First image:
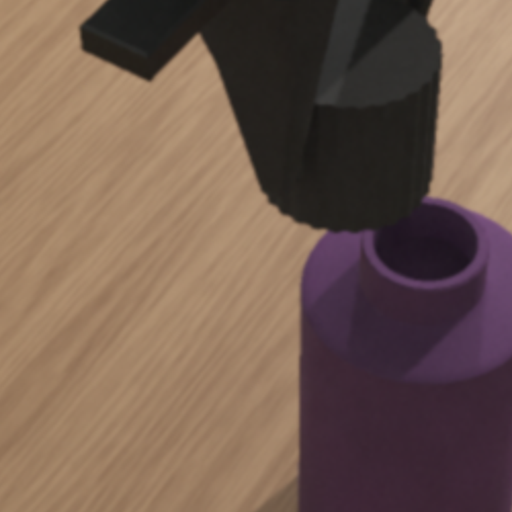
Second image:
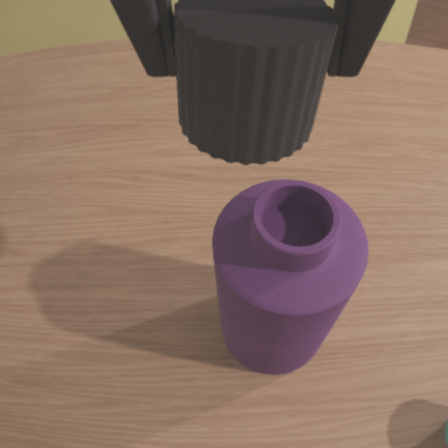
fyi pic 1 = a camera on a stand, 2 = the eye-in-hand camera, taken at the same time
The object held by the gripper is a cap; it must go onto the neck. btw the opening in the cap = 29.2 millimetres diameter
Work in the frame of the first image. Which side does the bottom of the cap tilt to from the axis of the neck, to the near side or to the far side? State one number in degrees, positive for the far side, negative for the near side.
-3
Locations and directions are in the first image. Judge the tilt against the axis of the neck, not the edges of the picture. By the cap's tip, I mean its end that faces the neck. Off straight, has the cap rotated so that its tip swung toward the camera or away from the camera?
Toward the camera
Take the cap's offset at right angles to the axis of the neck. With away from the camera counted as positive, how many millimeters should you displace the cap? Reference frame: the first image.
8.8 mm
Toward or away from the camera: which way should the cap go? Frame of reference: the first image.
Away from the camera
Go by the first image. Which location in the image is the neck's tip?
(425, 241)
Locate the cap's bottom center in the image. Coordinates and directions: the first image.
(344, 172)
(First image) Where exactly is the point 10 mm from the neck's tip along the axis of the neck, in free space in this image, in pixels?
(428, 209)
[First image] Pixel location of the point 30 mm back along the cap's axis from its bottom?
(349, 53)
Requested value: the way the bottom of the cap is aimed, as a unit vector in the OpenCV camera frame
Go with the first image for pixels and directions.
[-0.03, 0.72, 0.69]
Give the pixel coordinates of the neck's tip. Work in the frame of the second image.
(297, 214)
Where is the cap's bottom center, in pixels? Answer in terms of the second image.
(246, 116)
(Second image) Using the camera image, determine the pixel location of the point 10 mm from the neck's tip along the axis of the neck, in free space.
(301, 194)
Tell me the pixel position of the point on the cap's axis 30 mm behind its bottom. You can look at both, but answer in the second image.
(256, 13)
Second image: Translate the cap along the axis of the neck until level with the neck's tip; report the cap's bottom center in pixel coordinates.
(244, 184)
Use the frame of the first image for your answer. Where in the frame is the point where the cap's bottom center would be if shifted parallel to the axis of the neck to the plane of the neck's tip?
(341, 267)
